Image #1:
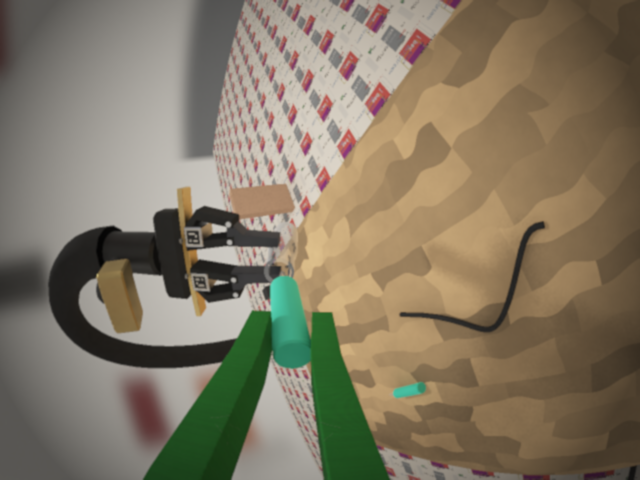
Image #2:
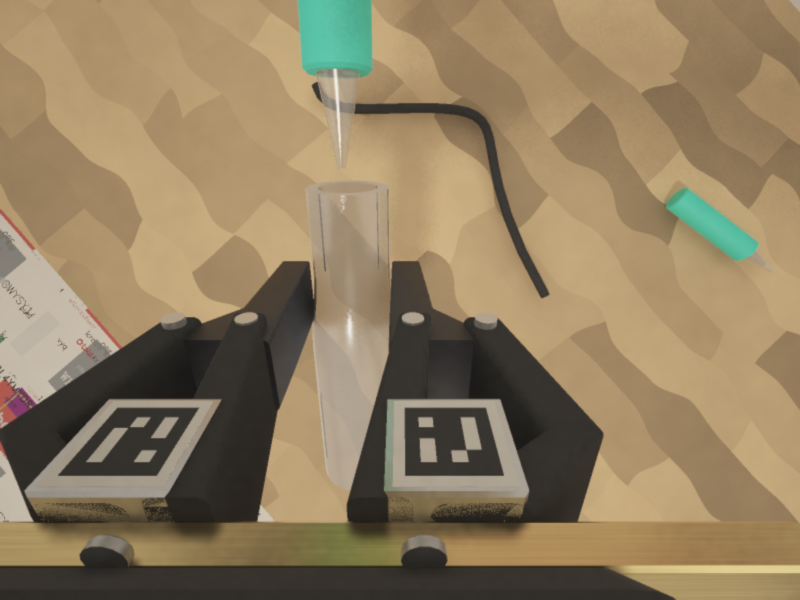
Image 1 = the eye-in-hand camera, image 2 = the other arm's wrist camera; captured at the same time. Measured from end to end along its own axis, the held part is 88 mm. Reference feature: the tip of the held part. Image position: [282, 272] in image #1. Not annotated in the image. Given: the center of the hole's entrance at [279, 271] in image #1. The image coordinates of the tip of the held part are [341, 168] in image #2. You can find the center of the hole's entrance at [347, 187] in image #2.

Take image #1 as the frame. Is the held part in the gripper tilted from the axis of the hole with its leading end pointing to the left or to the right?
Left
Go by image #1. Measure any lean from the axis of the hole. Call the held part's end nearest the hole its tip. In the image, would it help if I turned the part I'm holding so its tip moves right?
Yes
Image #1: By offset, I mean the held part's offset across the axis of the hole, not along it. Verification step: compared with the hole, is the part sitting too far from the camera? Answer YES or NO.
NO
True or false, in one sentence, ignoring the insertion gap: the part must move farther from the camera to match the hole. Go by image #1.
True, it must move farther from the camera.
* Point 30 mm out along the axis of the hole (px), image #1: [275, 291]
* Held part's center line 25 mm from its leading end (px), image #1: [284, 288]
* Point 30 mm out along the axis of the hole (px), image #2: [341, 62]
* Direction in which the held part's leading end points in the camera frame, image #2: [0.00, 0.95, 0.33]
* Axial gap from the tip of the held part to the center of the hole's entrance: 4.7 mm
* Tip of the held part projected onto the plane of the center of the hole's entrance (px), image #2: [342, 185]
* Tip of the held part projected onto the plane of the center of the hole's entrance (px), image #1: [282, 269]
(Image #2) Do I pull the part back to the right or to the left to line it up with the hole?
right
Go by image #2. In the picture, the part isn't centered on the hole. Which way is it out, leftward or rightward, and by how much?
Leftward, 1.4 mm
